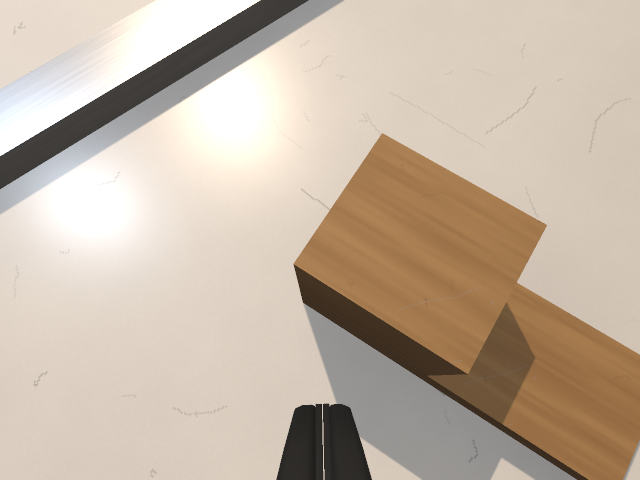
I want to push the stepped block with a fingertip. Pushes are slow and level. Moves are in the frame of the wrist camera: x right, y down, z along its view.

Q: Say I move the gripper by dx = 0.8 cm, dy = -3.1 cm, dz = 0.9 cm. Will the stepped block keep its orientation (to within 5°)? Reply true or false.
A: false

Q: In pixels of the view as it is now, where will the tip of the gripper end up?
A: (358, 263)
